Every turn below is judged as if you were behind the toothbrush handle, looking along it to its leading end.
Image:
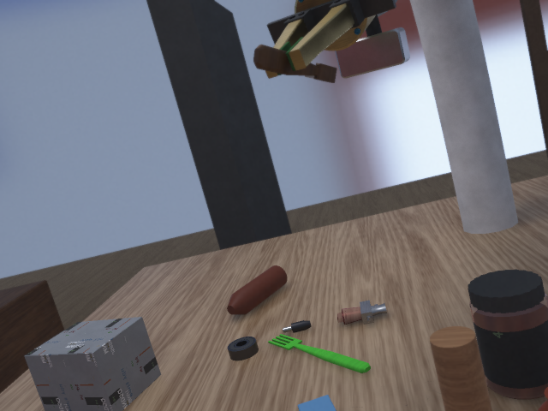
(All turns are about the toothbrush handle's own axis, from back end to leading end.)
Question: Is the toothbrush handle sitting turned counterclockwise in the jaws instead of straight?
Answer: yes
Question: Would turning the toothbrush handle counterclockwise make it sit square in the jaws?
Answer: no
